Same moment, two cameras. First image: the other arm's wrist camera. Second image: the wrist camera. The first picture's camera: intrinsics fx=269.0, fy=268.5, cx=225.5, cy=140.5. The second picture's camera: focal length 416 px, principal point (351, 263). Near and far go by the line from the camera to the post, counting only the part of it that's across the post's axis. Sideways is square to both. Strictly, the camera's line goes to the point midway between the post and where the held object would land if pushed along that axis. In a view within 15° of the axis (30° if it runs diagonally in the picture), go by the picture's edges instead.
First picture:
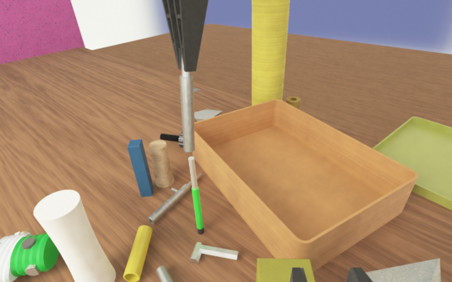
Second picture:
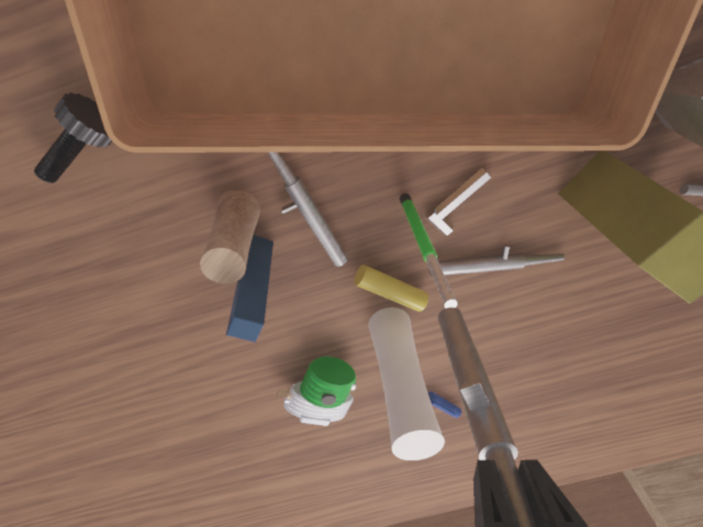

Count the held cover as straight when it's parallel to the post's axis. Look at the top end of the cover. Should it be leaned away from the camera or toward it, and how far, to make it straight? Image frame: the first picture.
Toward the camera, 7 degrees
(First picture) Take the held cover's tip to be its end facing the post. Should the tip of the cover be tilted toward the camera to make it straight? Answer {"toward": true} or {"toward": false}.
{"toward": false}
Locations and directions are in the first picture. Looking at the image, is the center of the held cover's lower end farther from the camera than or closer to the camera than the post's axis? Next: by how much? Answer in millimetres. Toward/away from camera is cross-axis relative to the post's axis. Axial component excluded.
3 mm farther
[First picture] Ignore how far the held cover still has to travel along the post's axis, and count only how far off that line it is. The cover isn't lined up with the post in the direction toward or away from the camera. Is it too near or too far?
Too far
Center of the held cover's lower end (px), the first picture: (189, 149)
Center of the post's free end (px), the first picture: (191, 158)
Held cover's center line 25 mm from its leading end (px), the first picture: (188, 125)
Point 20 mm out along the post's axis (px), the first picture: (188, 140)
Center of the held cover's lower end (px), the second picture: (449, 316)
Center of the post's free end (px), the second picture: (450, 304)
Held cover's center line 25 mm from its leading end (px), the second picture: (463, 354)
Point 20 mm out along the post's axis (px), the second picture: (464, 336)
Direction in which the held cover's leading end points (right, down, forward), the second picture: [0.00, -0.48, 0.88]
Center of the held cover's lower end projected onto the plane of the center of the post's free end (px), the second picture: (444, 304)
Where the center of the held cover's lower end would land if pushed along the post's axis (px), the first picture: (190, 156)
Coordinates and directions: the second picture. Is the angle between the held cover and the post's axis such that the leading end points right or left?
Right
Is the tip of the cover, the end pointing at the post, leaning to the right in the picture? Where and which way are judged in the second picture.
Yes
